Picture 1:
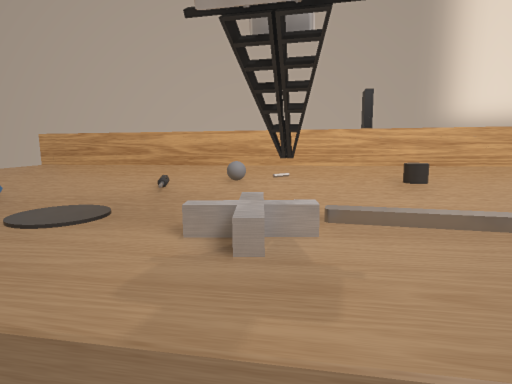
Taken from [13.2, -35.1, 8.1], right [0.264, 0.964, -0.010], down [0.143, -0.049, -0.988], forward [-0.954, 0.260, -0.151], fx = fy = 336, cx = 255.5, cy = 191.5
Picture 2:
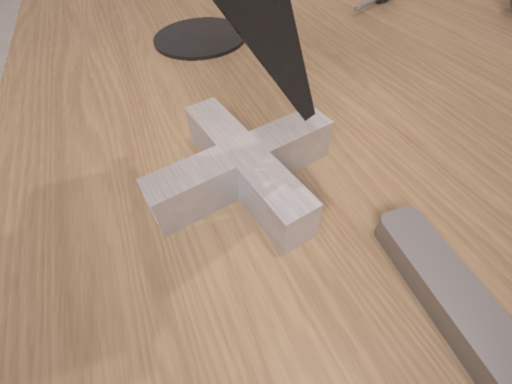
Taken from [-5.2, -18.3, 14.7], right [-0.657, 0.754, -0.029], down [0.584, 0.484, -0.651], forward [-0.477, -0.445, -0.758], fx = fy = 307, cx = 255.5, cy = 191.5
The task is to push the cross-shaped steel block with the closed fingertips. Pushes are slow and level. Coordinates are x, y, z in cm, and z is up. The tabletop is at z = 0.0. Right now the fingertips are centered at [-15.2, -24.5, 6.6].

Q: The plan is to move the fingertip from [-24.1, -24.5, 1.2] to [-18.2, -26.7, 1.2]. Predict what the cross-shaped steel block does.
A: It slides along with almost no turn.
